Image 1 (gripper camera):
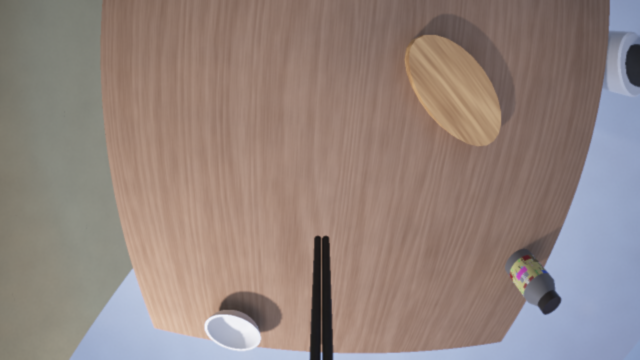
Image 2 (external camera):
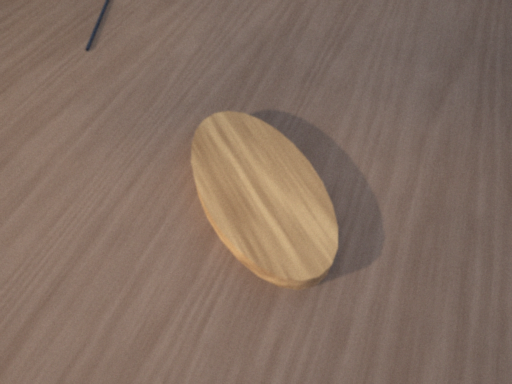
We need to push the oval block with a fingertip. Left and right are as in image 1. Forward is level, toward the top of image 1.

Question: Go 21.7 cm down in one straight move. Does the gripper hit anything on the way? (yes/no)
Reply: yes
